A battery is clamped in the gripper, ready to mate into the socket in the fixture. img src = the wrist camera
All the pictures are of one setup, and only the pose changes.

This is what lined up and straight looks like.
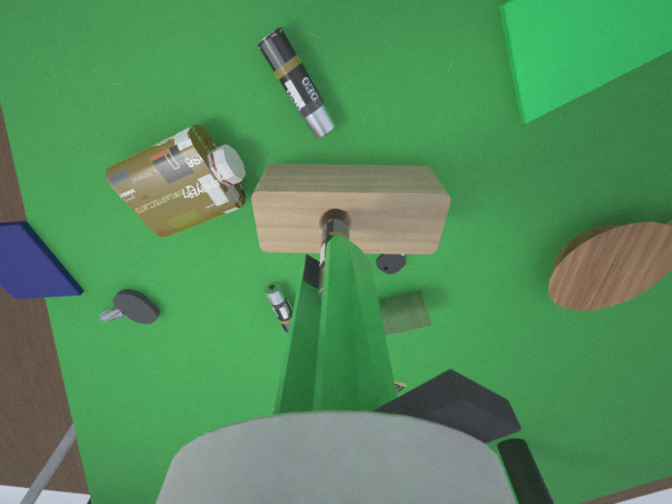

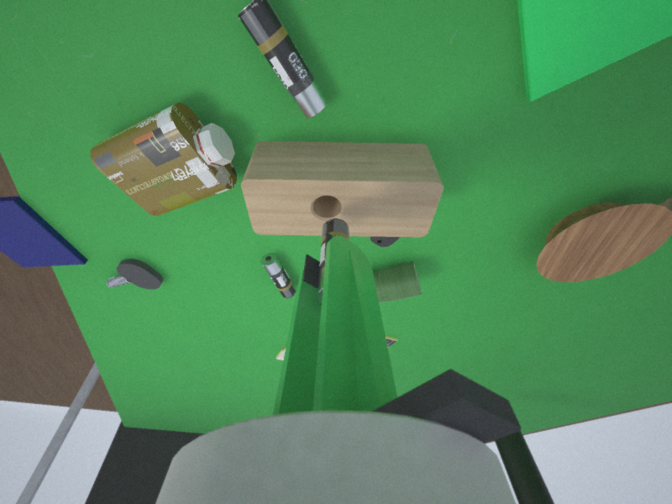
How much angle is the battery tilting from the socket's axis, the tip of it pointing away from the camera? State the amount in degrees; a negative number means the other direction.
+10.9
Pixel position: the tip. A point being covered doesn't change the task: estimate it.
(335,229)
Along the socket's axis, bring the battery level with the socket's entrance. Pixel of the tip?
(335,214)

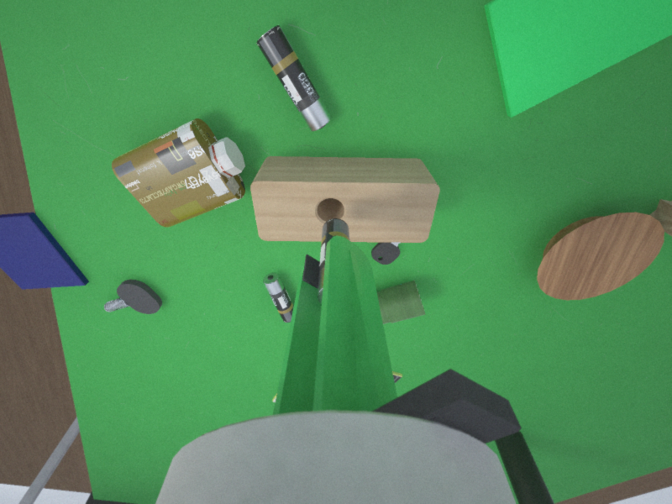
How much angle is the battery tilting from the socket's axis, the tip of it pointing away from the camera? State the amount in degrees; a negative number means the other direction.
0.0
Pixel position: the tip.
(335,229)
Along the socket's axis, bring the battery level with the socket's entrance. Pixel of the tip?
(335,212)

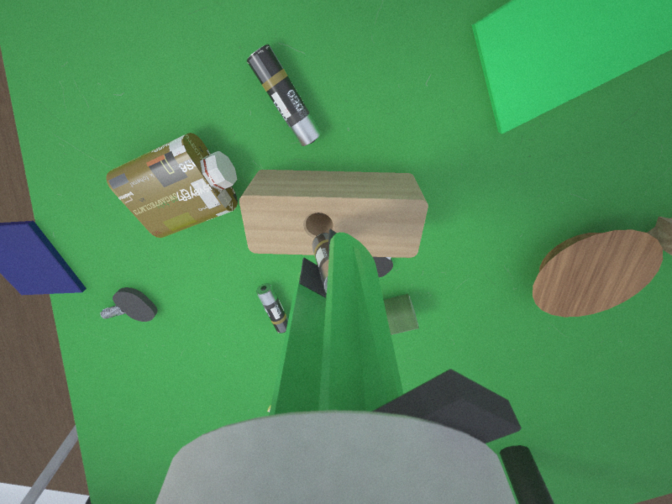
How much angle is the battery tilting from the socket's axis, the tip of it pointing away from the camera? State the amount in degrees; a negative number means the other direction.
+17.4
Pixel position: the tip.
(324,245)
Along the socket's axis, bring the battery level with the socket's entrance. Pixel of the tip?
(326,231)

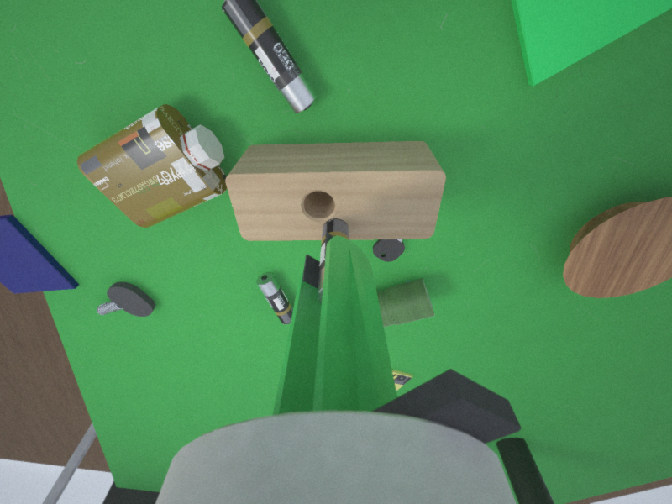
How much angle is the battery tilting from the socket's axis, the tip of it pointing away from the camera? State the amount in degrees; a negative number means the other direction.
+2.3
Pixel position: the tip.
(335,229)
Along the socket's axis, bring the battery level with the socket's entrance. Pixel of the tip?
(335,229)

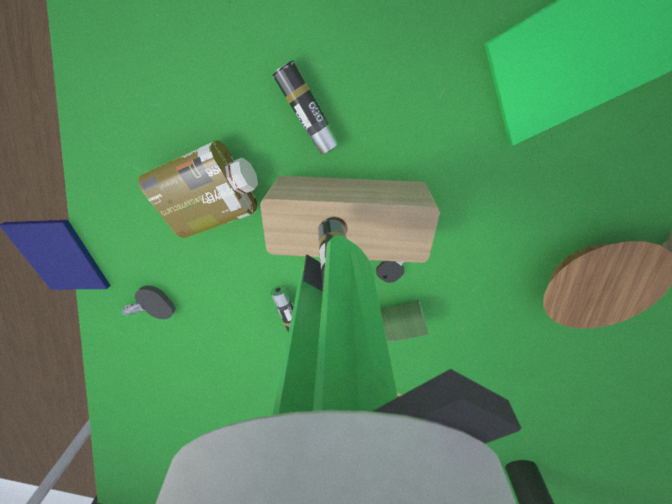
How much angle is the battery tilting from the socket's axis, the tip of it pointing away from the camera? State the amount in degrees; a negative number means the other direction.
-2.7
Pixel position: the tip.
(331,229)
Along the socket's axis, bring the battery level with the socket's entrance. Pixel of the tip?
(334,212)
